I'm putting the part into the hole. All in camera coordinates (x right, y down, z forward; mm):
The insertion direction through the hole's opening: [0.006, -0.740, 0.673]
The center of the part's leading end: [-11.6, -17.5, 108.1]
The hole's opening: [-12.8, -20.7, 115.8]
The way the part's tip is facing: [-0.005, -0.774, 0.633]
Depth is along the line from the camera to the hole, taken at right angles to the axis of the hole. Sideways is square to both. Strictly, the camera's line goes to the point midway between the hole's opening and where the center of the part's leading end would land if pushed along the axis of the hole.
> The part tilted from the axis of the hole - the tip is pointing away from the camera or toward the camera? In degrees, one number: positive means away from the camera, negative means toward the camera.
-3
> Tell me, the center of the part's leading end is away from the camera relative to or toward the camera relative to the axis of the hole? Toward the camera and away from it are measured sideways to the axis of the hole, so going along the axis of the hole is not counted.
toward
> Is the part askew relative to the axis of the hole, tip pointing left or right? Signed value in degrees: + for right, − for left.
-1
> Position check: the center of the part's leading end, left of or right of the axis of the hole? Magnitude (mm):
0.6 mm right
